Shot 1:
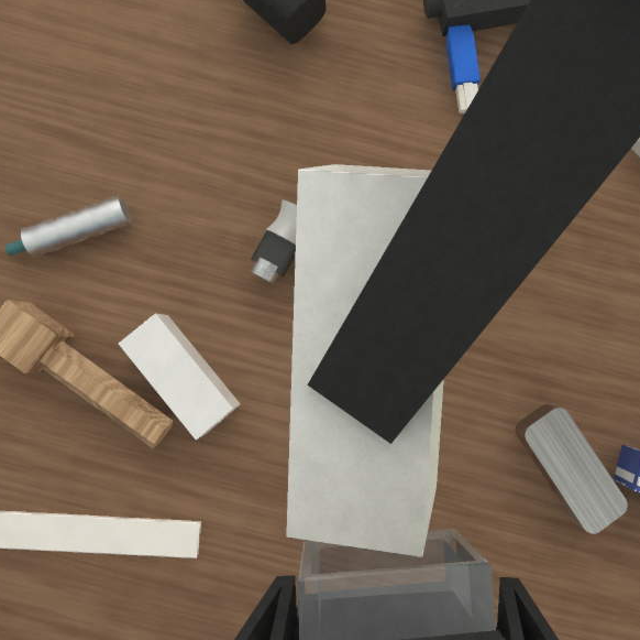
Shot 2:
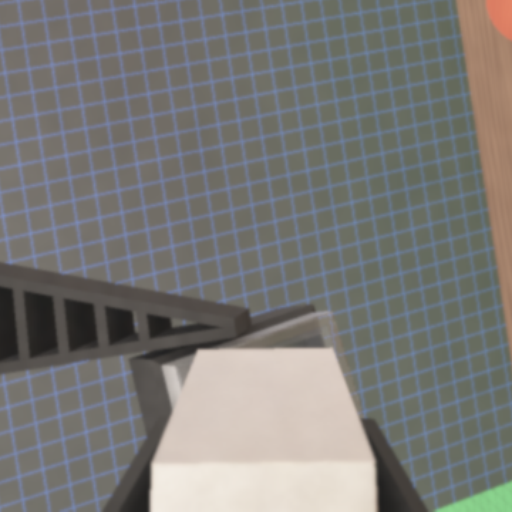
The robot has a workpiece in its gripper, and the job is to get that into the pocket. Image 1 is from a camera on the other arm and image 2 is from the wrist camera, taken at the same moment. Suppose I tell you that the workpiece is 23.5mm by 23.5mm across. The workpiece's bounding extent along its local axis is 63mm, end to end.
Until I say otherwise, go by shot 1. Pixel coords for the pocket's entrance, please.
(387, 549)
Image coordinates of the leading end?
(367, 510)
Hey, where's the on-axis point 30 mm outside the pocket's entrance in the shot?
(378, 389)
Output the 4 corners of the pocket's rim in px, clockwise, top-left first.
(319, 541), (442, 531), (467, 559), (317, 572)
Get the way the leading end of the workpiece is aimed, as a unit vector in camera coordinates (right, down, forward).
[-0.05, 0.99, 0.15]
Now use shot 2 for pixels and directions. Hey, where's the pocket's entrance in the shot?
(282, 429)
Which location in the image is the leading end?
(266, 420)
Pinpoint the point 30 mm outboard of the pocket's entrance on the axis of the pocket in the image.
(353, 444)
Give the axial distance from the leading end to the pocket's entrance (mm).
8
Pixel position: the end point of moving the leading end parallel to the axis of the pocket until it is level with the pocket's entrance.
(251, 417)
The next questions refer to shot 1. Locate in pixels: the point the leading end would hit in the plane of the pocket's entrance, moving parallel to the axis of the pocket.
(369, 557)
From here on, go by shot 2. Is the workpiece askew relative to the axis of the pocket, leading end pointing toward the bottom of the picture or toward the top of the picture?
up
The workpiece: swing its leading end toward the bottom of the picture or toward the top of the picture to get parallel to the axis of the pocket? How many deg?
14° down
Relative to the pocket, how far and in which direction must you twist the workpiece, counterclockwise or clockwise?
Twist it 15° counterclockwise.
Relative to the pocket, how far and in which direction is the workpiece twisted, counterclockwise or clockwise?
It's twisted 15° clockwise.
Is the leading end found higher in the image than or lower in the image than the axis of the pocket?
higher
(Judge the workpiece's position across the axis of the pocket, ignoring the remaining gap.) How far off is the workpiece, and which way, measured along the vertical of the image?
1 mm toward the top
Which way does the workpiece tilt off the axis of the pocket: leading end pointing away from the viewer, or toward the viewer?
away
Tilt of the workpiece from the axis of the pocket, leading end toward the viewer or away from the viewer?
away
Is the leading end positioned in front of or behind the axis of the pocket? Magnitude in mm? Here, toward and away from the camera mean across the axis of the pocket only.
6 mm in front
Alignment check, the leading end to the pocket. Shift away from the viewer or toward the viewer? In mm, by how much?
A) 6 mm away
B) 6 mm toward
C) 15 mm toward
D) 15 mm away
A
